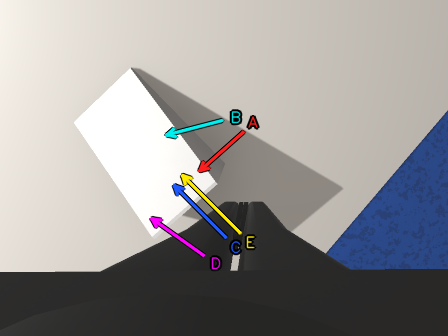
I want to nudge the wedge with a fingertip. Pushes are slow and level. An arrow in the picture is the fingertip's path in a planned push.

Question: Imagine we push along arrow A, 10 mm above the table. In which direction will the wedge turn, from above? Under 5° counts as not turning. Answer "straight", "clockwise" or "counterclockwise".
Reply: clockwise
